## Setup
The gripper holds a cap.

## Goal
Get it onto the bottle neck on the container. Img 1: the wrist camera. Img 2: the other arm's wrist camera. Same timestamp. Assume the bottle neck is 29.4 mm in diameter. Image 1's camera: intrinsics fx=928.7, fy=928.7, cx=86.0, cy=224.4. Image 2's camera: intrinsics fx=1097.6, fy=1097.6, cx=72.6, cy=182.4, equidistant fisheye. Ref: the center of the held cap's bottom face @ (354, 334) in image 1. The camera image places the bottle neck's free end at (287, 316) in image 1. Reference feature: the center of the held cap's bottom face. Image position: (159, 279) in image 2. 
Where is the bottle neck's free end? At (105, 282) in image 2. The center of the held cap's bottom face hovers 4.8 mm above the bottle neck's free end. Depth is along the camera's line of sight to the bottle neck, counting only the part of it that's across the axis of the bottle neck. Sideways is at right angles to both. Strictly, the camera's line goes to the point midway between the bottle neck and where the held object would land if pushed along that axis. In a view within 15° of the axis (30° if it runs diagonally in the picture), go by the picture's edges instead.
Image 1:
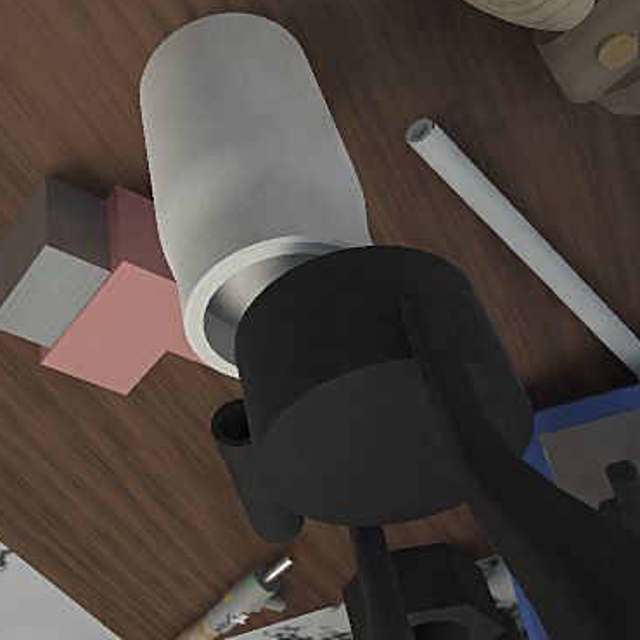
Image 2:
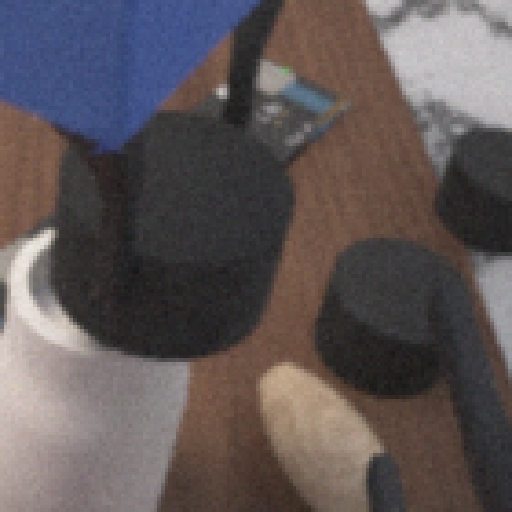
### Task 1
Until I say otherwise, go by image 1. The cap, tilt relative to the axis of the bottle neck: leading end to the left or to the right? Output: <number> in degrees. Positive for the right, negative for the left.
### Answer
0
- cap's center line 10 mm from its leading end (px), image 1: (373, 390)
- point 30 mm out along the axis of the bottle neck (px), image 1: (337, 498)
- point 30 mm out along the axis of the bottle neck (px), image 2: (128, 127)
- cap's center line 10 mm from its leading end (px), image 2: (168, 230)
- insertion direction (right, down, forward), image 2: [-0.09, 0.77, 0.64]
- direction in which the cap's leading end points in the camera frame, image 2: [-0.08, 0.77, 0.64]
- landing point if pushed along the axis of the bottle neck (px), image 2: (155, 301)
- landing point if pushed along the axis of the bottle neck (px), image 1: (345, 310)
